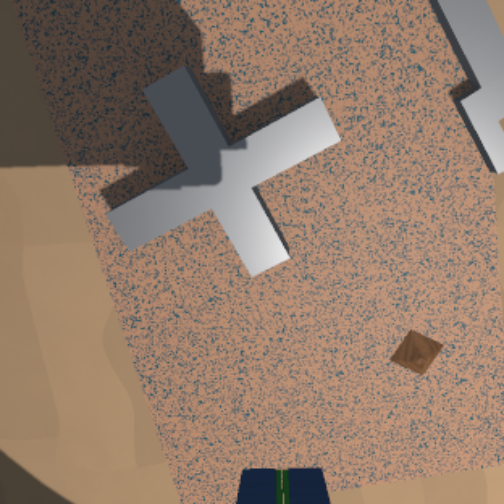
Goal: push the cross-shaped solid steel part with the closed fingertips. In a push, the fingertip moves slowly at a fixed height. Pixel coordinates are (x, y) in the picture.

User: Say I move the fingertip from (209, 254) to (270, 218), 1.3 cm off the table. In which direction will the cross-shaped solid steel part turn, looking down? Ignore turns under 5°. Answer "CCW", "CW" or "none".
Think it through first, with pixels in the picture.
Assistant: In the picture, it goes mostly right.
The center of mass is at (222, 174).
The push's line passes below the center of mass.
Pushing right, below the center of mass, turns it counterclockwise.
Answer: CCW
